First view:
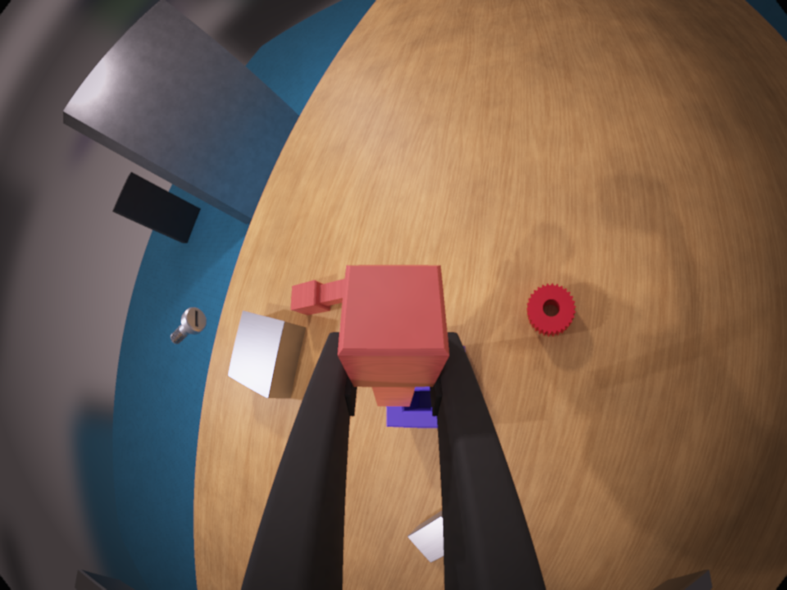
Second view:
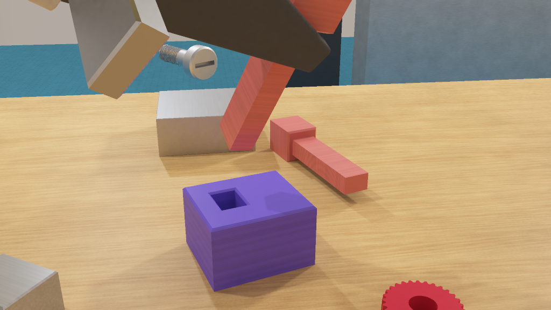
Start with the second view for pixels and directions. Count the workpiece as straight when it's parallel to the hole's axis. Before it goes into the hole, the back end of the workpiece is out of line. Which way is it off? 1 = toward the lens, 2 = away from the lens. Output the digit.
1

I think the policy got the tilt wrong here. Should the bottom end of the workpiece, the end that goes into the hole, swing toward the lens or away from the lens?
toward

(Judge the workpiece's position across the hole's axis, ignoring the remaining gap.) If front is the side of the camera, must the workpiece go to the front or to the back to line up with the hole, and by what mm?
To the front, 1.3 mm.

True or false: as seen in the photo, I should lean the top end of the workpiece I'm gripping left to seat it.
True

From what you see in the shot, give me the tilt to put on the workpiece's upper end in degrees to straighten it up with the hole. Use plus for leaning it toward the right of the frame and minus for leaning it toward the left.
-21.0°

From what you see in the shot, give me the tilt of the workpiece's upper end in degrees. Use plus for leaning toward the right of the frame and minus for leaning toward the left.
21.0°

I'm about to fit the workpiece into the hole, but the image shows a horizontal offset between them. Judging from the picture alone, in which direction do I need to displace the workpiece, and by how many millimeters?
Left, 3.4 mm.
